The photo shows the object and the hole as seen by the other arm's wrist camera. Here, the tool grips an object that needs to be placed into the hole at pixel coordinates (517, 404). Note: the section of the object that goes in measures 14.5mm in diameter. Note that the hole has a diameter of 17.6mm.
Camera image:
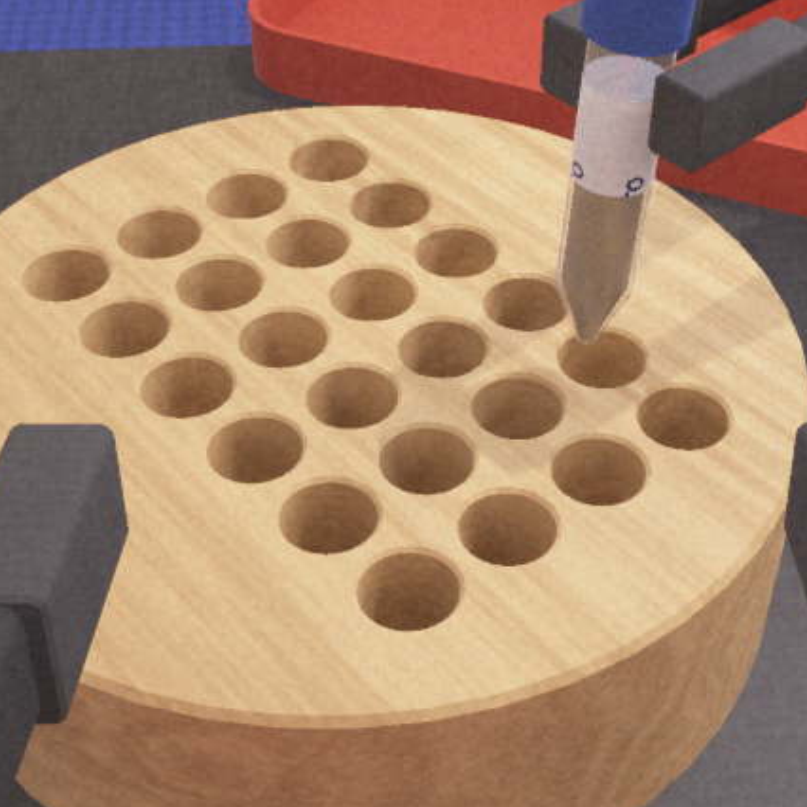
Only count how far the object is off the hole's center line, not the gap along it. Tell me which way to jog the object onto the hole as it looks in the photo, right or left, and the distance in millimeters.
Left, 12.0 millimeters

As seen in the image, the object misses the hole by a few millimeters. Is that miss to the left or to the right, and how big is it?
To the right, 12.0 mm

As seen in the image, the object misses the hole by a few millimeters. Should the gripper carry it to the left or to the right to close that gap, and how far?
To the left, 12.0 mm

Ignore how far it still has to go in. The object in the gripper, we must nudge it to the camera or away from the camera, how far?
To the camera, 8.9 mm.

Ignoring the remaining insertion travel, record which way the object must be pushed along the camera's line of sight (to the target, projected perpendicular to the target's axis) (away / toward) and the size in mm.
Toward, 8.9 mm

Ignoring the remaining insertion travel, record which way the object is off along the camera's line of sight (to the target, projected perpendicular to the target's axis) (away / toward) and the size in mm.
Away, 8.9 mm

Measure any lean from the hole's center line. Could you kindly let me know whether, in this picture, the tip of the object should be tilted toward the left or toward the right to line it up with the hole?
The tip should be tilted toward the right.

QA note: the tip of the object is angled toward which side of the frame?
Left

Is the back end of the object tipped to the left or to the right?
right
